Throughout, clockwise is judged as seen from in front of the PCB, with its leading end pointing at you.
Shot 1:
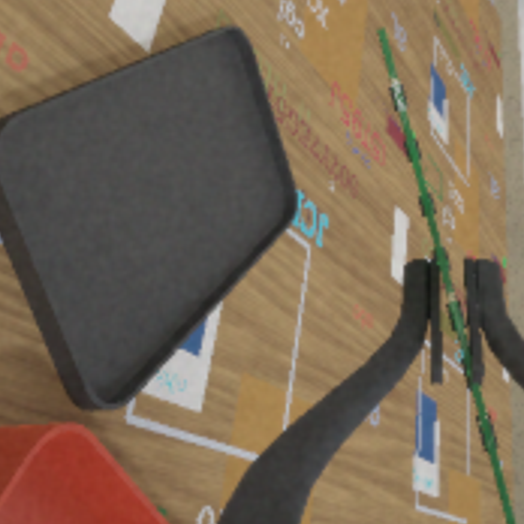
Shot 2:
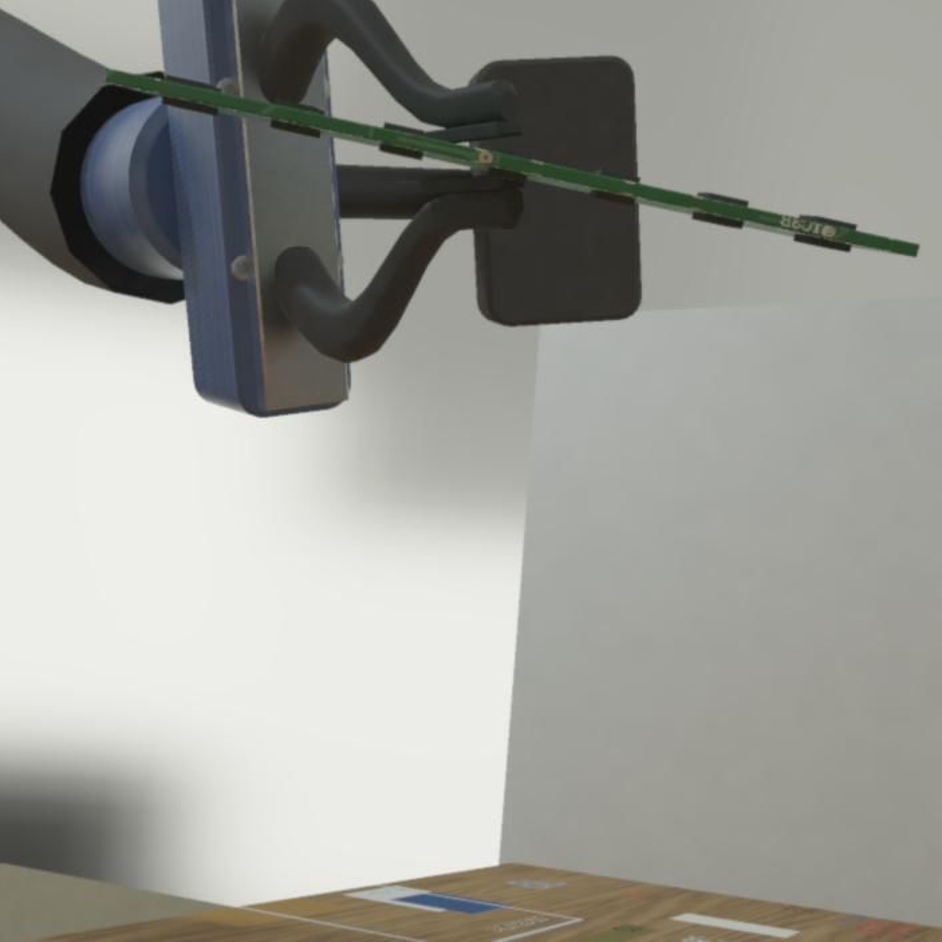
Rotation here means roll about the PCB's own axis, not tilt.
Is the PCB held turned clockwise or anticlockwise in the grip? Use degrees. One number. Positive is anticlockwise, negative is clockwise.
-15

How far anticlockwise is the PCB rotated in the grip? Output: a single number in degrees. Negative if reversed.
-15

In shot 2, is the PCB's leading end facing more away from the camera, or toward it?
toward
